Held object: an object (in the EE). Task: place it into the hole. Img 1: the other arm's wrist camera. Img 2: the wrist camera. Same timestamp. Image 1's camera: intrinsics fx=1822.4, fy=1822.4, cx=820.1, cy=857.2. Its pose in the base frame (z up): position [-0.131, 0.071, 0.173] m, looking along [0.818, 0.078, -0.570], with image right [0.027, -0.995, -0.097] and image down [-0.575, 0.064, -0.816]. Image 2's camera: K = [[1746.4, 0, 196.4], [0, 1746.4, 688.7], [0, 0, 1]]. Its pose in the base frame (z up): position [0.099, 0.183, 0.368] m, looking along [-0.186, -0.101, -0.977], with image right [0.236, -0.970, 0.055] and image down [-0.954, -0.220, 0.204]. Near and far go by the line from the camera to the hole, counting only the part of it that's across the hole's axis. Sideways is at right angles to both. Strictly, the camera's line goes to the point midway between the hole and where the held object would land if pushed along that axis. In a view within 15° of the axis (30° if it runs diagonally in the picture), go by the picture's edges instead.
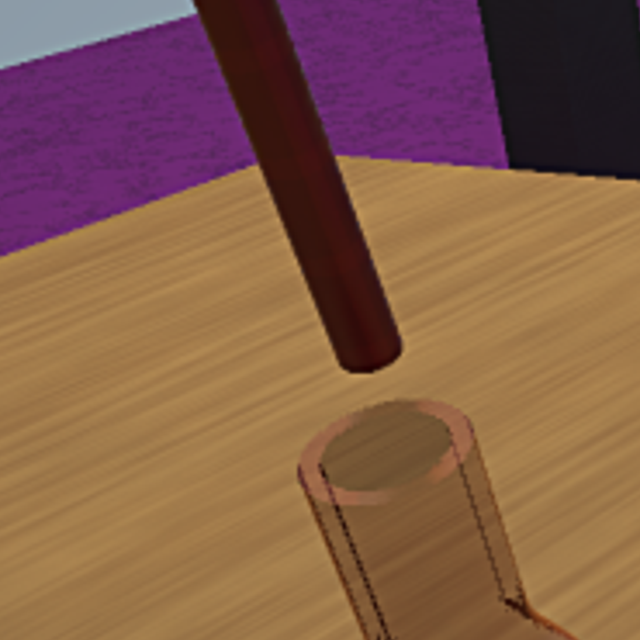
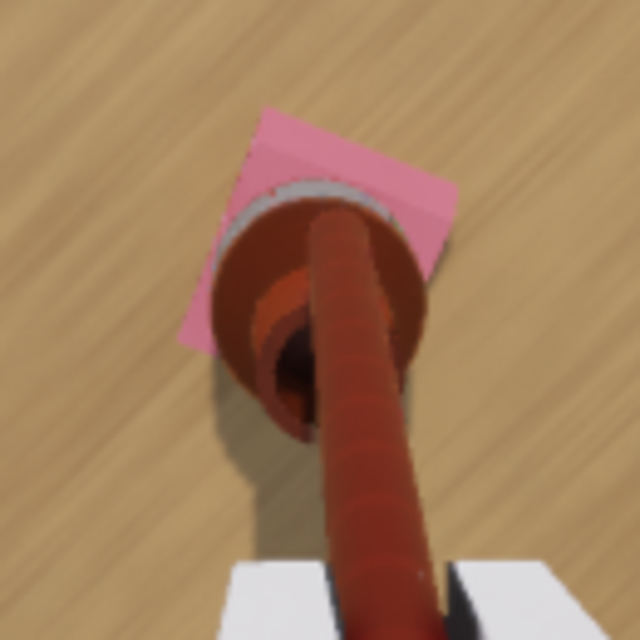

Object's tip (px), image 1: (370,352)
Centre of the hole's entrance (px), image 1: (385,450)
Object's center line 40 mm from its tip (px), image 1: (269,89)
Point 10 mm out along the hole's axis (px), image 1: (362,387)
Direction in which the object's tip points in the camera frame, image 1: [0.12, 0.61, 0.78]
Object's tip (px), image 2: (337,239)
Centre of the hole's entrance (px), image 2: (330,374)
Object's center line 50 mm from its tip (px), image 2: (349,334)
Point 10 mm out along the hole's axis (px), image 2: (333,389)
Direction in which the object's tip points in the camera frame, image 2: [0.04, -0.47, 0.88]
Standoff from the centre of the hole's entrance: 2 mm
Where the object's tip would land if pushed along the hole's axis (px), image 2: (336,237)
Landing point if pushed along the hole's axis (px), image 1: (376,367)
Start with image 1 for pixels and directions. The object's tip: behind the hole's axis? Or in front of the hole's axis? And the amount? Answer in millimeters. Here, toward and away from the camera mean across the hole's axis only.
Behind, 22 mm
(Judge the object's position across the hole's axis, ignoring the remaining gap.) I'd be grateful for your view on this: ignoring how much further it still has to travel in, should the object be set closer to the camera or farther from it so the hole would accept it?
closer
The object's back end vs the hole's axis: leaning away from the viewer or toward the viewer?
Toward
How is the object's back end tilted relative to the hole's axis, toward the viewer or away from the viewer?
Toward
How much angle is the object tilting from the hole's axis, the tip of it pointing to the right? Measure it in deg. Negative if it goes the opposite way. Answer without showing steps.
1
